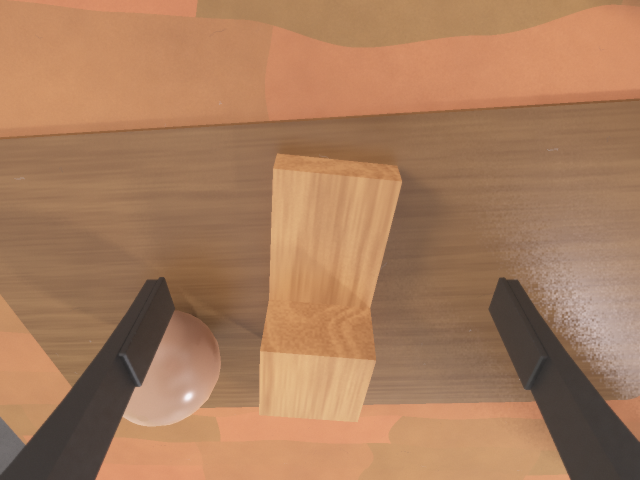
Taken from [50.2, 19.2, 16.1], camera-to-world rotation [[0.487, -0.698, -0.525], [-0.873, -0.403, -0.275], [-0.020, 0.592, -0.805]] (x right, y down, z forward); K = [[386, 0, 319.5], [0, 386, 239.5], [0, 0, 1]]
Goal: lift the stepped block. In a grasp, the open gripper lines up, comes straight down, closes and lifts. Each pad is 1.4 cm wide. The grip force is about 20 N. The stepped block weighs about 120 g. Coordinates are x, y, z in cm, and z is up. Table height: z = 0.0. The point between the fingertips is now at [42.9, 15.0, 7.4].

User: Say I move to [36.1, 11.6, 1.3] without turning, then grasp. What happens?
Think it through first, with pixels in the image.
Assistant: Open fingertips: [230, 314] and [410, 314]
Their height above the table: 1.3 cm
Way in: clear.
The fingers overlap it by 3.6 cm from their tips.
Width at the pads: 5.5 cm
Once gripped, the pads press on it about 5° from head-on.
Weight: about 120 g
Center of mass: [318, 319], 0.3 cm horizontally from the middle of where it's gripped
The pads can hold that.
Answer: It's held firmly, and lifts cleanly.
